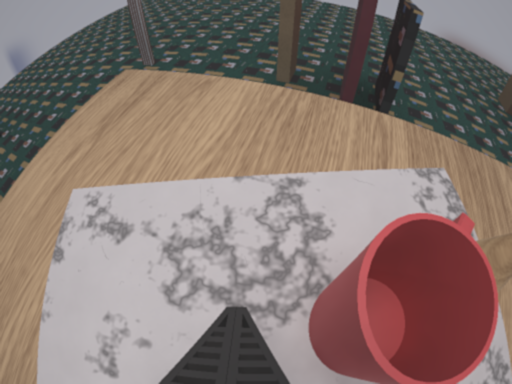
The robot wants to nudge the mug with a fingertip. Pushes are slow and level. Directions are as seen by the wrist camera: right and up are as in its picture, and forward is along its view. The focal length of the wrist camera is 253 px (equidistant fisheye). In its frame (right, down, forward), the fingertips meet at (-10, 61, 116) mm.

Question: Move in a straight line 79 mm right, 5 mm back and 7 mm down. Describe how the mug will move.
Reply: It slides, and turns counterclockwise by about 25° (seen from above).

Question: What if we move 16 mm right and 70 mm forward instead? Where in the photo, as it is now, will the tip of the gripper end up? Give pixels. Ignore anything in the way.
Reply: (264, 271)

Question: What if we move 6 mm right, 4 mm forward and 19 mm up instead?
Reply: (248, 277)

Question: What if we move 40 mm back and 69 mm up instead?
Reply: (224, 165)

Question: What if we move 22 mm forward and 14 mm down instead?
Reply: (240, 317)

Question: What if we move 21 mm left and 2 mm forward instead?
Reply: (195, 309)

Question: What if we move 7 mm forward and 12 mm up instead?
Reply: (237, 287)

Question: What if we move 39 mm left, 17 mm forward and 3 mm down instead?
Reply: (173, 300)

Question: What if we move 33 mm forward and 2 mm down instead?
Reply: (240, 292)
